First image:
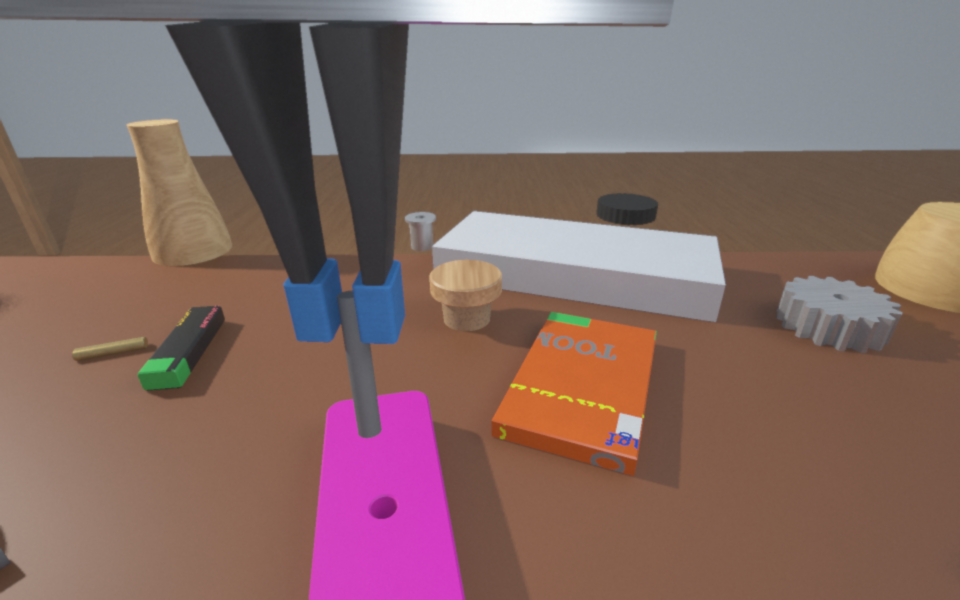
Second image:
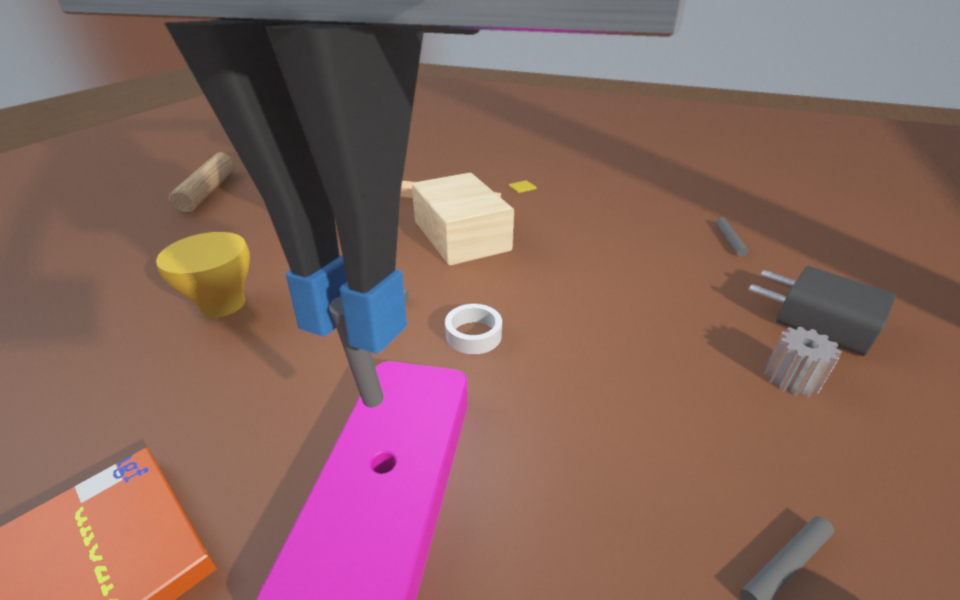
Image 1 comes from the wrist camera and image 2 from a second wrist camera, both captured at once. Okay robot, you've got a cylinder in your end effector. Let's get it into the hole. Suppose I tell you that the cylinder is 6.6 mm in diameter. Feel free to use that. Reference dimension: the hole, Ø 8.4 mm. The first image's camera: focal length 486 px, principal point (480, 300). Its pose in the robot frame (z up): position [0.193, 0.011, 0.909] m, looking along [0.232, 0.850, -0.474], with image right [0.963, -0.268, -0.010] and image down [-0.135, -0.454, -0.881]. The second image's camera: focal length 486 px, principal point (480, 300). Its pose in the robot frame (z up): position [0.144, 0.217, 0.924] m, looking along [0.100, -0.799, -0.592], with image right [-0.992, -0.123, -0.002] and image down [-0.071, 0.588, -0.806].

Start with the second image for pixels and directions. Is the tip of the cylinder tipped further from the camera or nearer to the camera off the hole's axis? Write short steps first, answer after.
If it were straight, the cylinder would be seen about 44° from end-on
It's seen about 36° from end-on
Its upper end leans 44 - 36 = 8° nearer to the camera, so its tip points further from the camera
Answer: further

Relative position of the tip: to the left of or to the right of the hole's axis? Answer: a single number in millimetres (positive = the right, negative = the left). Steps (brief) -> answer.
Tip at (373, 398), hole at (383, 462)
Gap along the axis ≈ 31.9 mm
Pushed straight in, it lands at (385, 461)
Its miss has a component of 2.0 px to the right
Scale that way ≈ 2.99 px/mm
Offset = 2.0 / 2.99 = 0.7 mm
Answer: 0.7
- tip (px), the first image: (370, 431)
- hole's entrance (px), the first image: (383, 506)
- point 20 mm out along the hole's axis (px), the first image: (376, 460)
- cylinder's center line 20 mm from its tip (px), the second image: (360, 358)
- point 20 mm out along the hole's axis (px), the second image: (375, 424)
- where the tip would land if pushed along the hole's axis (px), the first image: (381, 507)

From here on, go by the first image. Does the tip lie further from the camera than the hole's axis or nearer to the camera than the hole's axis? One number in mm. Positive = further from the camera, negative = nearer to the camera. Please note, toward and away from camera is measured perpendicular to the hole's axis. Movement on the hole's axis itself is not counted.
-0.2

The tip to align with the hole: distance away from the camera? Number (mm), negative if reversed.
0.2
